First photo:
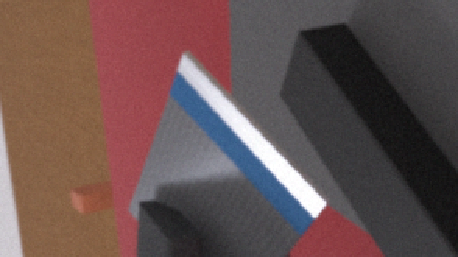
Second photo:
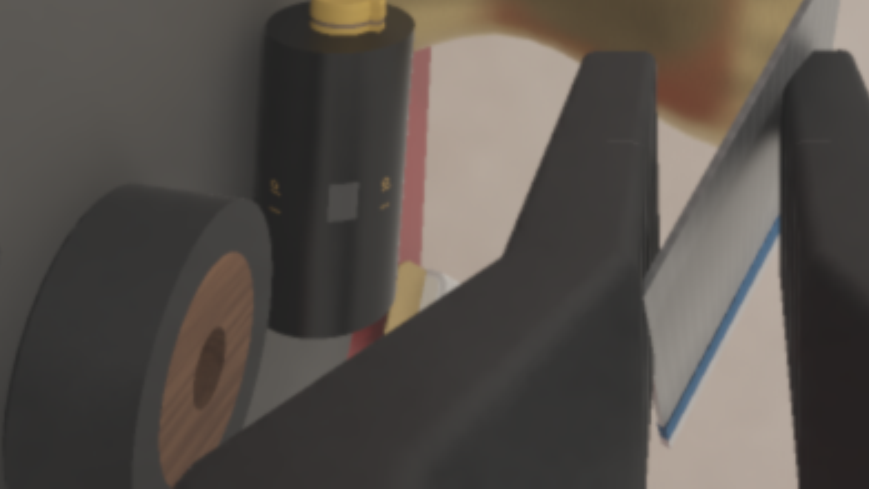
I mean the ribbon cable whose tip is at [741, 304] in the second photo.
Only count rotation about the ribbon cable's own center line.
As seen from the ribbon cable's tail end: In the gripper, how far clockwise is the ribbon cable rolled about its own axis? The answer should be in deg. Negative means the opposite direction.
29.3
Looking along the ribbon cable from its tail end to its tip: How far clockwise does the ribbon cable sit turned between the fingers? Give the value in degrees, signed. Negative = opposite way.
29.3
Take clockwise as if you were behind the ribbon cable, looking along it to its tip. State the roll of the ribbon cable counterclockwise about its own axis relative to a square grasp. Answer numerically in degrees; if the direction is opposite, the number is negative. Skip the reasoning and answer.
-29.3
